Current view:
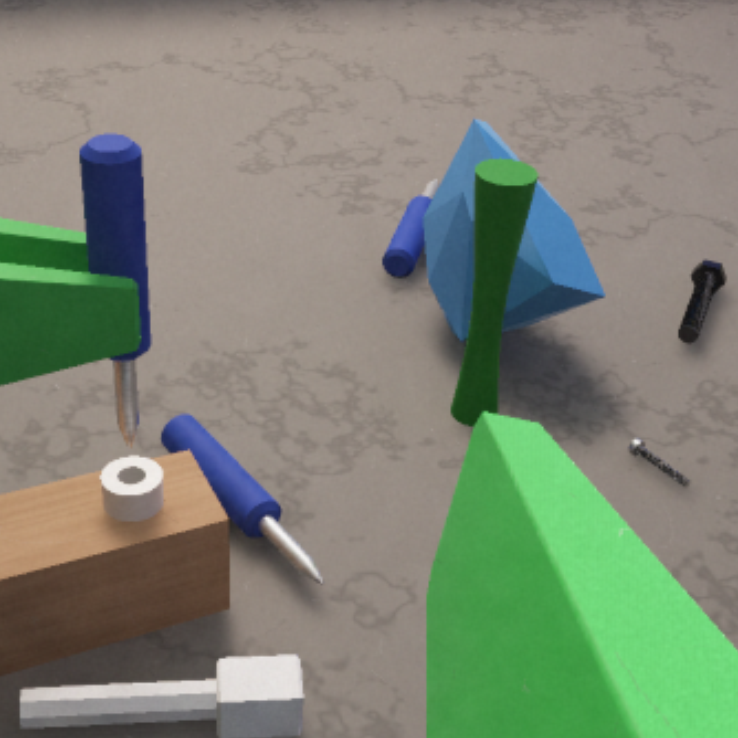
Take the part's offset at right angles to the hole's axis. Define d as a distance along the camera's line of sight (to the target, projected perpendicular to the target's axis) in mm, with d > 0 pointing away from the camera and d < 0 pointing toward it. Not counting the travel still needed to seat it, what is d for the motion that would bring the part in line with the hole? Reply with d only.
2.7
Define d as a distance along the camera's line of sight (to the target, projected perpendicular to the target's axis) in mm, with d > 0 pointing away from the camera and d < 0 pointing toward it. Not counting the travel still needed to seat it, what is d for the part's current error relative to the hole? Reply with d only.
-2.7
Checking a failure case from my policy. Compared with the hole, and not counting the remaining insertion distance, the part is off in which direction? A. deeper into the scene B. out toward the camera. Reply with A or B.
B
